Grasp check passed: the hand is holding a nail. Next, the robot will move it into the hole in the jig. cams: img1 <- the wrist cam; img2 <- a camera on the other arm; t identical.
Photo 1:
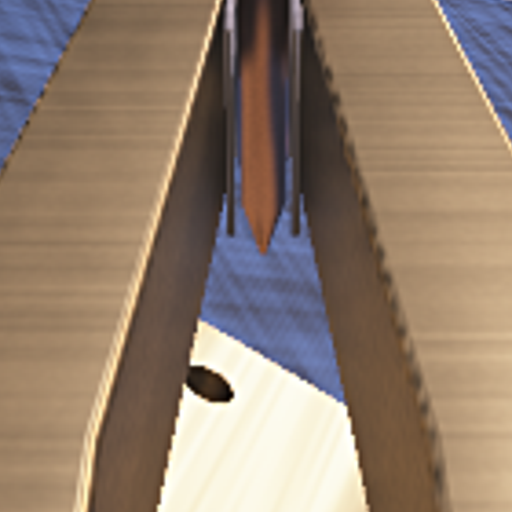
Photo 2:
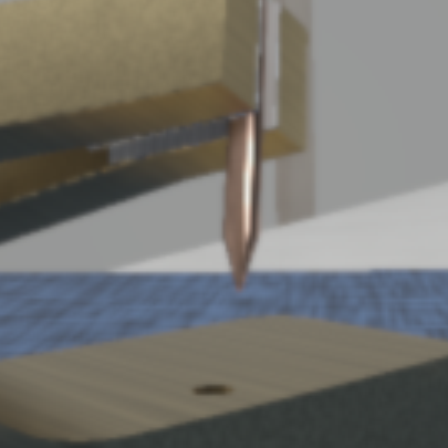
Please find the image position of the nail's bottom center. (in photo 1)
[263, 251]
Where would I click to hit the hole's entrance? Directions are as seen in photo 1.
[208, 384]
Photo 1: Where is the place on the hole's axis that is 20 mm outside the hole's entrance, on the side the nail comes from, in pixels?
[281, 243]
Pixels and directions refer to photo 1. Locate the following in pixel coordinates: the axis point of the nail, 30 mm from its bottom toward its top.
[263, 36]
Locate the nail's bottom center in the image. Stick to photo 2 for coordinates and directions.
[238, 290]
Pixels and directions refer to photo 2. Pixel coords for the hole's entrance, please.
[212, 390]
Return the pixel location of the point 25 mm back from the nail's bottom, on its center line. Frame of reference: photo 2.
[245, 134]
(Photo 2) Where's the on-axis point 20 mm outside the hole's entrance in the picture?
[208, 257]
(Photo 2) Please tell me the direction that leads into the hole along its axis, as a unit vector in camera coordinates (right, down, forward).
[0.02, 1.00, 0.05]
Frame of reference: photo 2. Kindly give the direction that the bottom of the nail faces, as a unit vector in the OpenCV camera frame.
[-0.04, 0.92, -0.40]
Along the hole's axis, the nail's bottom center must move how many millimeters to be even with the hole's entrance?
15.5 mm
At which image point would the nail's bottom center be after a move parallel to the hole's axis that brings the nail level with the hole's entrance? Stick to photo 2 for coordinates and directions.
[241, 393]
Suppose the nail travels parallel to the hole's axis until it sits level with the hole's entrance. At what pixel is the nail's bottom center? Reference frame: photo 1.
[208, 358]
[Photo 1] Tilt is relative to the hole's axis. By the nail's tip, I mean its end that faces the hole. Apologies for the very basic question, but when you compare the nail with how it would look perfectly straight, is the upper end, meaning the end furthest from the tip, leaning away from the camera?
No
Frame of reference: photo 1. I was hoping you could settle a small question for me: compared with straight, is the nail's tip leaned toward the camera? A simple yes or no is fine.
No
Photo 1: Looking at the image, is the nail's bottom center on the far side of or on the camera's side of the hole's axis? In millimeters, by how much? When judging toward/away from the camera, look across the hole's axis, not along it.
far side, 4.8 mm
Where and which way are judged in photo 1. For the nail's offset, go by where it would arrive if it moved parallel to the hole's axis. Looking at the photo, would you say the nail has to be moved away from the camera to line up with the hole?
No
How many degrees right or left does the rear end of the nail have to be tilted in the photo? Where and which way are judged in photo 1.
21° right.
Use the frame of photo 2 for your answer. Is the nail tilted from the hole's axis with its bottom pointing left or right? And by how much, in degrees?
left, 4 degrees
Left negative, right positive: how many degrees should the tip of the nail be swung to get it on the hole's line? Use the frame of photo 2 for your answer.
4°
